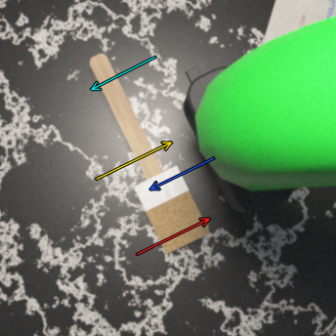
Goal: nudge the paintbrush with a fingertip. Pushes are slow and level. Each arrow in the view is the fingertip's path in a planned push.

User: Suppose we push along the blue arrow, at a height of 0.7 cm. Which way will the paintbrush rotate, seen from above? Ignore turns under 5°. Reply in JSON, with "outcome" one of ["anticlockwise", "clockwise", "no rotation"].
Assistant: {"outcome": "clockwise"}
